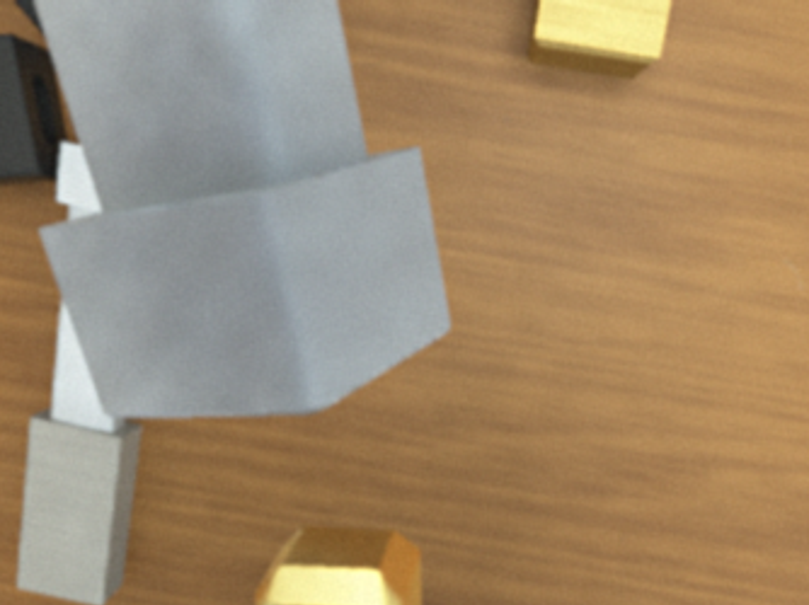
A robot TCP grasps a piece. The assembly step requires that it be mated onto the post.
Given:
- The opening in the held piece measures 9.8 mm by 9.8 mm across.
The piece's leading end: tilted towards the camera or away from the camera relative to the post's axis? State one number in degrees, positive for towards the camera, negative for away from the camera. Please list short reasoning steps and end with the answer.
If it were straight, the piece would be seen about 75° from end-on
It's seen about 77° from end-on
Its rear end leans 77 - 75 = 2° away from the camera, so its leading end points towards the camera
Answer: 2
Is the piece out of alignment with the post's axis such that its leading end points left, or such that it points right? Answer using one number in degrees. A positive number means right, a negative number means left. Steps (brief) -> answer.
Leading end at x=283, y=372
10 mm back along its center line: x=237, y=195
If it were straight, that would be at x=269, y=192
The difference has a component of 31.8 px left
At about 18.44 px/mm, that's 31.8 / 18.44 = 1.7 mm
Its rear end leans asin(1.7 / 10) = 10° that way, so its leading end points right
Answer: 10
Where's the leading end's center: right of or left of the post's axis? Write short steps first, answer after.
Leading end at x=283, y=372, post at x=339, y=547
Gap along the axis ≈ 9.6 mm
Pushed straight on, it lands at x=295, y=520
Its miss has a component of 42.1 px left
Scale that way ≈ 16.06 px/mm
Offset = 42.1 / 16.06 = 2.6 mm
Answer: left
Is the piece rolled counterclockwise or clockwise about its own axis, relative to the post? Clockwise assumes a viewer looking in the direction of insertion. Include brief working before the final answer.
Across its leading end, its midline runs from x=185, y=376 to x=395, y=367
Matched to the post, that would run from x=161, y=391 to x=411, y=353
So it's rolled about 21° clockwise
Answer: clockwise
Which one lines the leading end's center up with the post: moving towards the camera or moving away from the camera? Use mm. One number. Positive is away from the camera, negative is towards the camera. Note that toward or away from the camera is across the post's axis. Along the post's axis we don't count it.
-4.5
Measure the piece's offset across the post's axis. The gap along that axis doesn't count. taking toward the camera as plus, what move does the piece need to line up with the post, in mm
+4.5 mm
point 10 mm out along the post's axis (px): x=330, y=385
